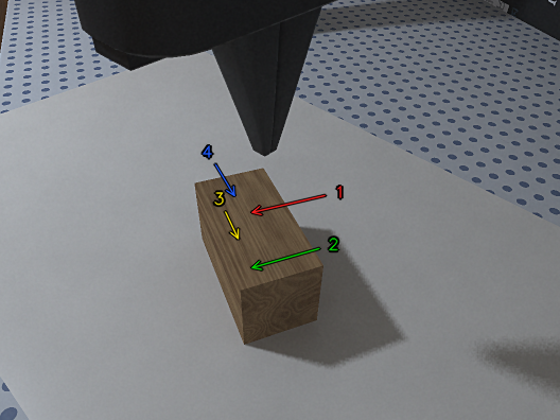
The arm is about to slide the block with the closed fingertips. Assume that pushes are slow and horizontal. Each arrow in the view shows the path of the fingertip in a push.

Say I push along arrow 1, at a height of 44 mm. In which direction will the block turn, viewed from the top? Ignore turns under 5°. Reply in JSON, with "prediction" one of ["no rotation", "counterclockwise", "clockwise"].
{"prediction": "counterclockwise"}
